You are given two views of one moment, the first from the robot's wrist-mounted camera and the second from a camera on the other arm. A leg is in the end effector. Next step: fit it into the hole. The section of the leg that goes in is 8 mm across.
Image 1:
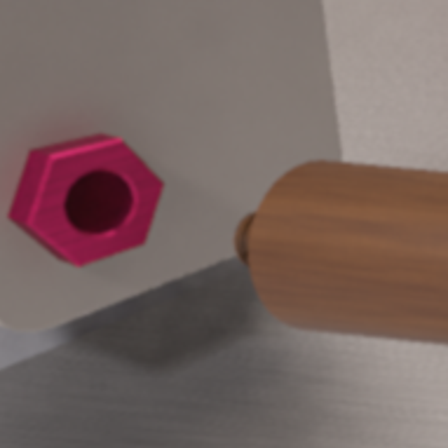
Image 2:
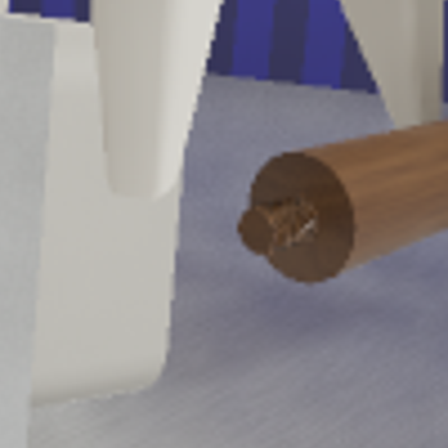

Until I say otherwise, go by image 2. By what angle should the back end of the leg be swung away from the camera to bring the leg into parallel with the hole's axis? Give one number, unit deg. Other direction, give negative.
-2

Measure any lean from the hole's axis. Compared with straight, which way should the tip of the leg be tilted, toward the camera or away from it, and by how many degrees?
Away from the camera, 2°

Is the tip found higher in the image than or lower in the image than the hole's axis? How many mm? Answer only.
0.8 mm higher

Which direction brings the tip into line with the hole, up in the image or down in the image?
Down

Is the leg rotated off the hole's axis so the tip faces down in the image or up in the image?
Down

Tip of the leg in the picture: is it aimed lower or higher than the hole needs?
lower

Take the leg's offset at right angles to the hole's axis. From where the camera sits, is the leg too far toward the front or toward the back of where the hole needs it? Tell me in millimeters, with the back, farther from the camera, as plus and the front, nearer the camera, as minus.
+1.9 mm
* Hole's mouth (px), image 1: x=102, y=203
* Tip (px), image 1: x=258, y=239
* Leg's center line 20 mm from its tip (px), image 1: x=377, y=251
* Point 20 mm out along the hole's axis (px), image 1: x=197, y=232
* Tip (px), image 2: x=255, y=231
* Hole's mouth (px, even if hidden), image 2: x=127, y=249
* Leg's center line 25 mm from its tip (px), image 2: x=350, y=202
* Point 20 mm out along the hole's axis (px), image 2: x=224, y=239
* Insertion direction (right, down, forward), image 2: [-0.76, 0.04, -0.65]
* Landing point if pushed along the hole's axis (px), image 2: x=117, y=245
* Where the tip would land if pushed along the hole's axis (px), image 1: x=116, y=197

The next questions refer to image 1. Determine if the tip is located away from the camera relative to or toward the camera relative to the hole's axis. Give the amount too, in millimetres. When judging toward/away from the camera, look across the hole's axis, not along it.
1.6 mm away

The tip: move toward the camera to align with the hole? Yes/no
Yes
